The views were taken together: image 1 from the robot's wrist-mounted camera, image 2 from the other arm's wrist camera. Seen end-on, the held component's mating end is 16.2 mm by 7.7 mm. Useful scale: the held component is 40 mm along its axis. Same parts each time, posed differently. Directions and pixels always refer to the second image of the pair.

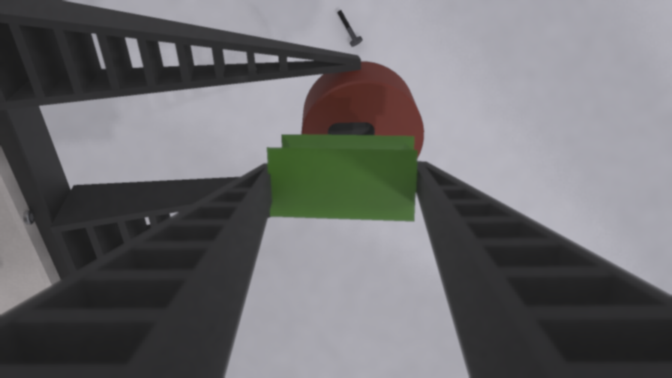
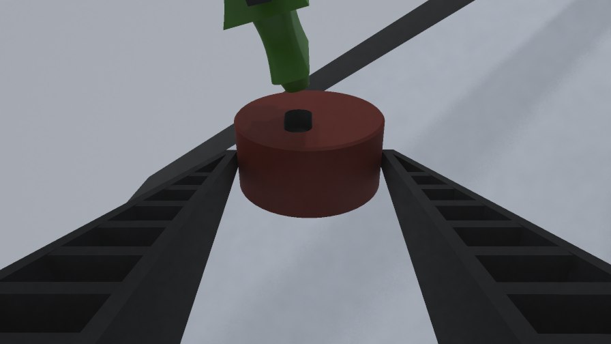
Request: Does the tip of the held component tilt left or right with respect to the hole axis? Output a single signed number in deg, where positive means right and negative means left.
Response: 15
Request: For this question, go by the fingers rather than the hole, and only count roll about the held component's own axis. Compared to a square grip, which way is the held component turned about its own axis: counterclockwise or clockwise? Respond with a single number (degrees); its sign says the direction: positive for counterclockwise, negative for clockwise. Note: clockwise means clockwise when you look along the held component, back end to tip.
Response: -1
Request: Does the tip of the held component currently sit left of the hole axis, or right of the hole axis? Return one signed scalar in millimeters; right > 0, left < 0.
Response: 0
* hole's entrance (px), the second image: [298, 120]

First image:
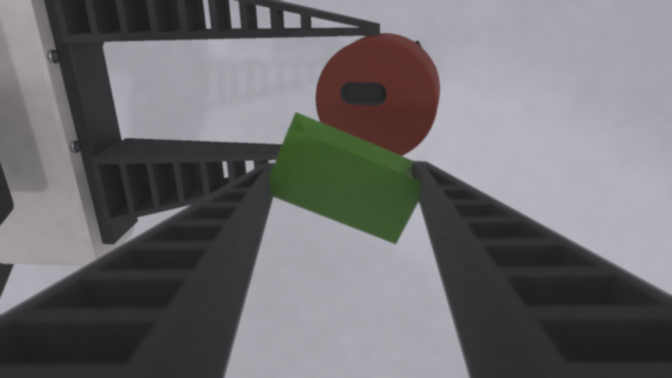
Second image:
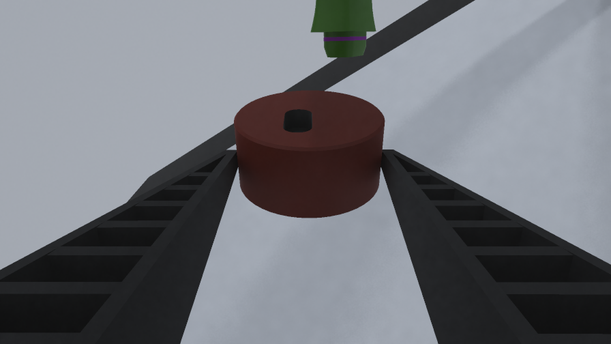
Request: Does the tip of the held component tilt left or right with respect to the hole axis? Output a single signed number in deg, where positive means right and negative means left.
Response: 1
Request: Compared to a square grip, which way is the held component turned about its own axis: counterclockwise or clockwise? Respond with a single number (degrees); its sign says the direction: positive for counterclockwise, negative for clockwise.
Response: -24
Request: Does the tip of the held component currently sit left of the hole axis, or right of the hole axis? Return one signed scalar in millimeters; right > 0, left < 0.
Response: 13
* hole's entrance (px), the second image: [298, 120]

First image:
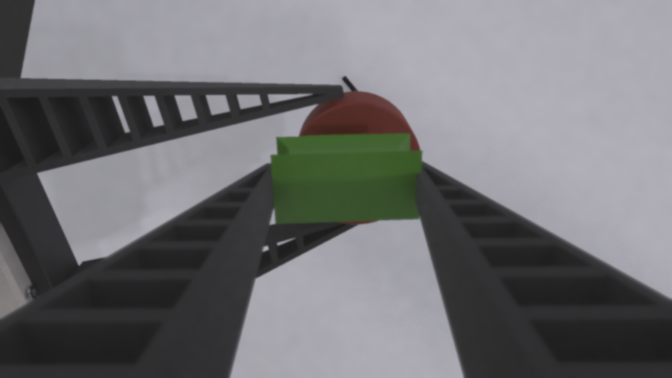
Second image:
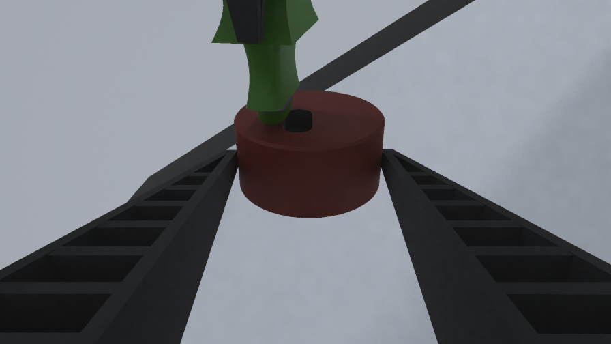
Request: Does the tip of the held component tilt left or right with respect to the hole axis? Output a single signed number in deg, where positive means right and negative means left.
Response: 0
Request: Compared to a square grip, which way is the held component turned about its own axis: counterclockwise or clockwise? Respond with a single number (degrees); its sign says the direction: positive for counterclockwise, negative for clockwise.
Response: 0
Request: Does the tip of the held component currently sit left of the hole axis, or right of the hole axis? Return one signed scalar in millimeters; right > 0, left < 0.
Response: -6
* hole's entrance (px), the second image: [298, 120]

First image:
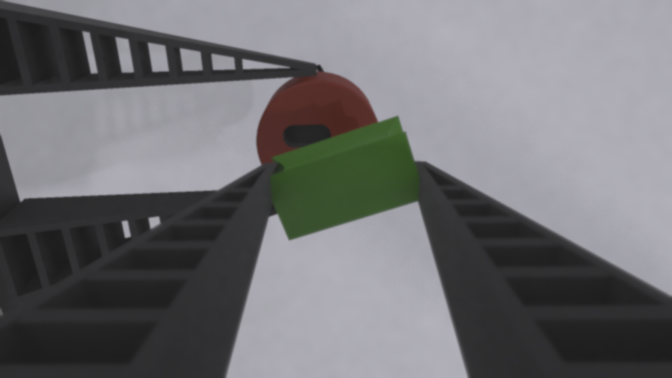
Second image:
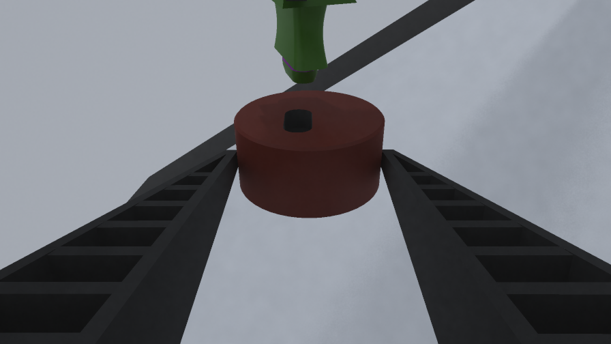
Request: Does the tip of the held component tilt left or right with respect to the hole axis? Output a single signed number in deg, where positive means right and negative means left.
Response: 0
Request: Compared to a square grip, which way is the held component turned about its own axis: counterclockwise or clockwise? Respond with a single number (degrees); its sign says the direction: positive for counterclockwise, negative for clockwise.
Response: 18
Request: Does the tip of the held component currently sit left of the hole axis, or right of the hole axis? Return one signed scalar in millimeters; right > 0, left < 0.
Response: 1
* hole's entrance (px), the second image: [298, 120]
